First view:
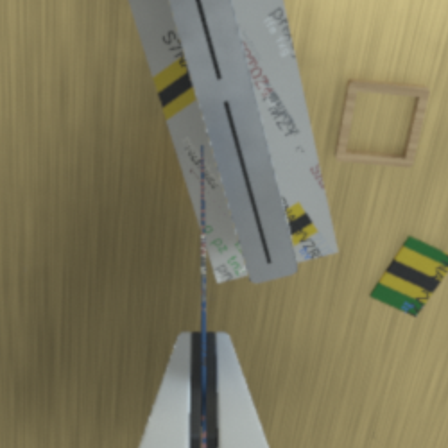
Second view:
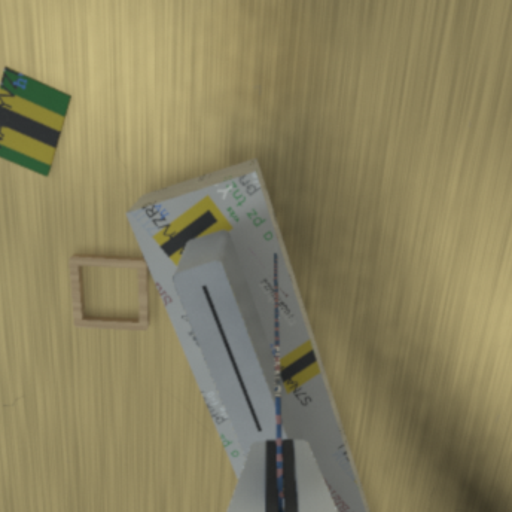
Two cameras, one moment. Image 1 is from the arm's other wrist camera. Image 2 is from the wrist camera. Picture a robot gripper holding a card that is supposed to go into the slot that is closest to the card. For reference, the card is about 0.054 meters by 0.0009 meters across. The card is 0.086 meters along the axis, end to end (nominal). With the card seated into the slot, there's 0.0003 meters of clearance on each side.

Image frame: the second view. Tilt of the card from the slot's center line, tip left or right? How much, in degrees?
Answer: 1° right
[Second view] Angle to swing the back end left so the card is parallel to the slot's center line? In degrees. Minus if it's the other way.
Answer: -1
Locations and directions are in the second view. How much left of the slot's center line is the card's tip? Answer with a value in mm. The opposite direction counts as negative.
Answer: -14
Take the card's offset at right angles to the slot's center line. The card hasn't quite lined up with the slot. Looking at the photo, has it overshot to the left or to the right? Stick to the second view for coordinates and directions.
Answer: It has overshot to the right.
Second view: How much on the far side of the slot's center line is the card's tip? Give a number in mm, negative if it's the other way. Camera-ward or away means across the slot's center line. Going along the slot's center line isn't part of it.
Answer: -12
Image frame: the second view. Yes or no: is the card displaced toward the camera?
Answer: Yes
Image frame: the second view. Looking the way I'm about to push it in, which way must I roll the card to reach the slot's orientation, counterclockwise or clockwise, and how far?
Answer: Counterclockwise, 16°.
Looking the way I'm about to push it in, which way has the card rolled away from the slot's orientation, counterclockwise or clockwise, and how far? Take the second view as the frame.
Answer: Clockwise, 16°.
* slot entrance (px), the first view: [248, 187]
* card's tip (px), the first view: [202, 231]
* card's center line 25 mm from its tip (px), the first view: [202, 266]
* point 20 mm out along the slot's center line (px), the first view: [251, 211]
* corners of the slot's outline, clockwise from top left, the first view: [224, 104], [228, 103], [271, 260], [266, 261]
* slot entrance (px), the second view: [233, 362]
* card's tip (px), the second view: [278, 339]
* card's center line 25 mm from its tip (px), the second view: [278, 376]
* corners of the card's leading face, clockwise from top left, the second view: [274, 257], [277, 257], [281, 412], [278, 412]
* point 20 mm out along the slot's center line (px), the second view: [230, 391]
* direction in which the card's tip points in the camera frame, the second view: [-0.04, -0.43, 0.90]
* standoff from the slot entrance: 9 mm
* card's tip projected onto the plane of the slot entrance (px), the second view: [277, 328]
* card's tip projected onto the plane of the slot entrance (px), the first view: [202, 221]
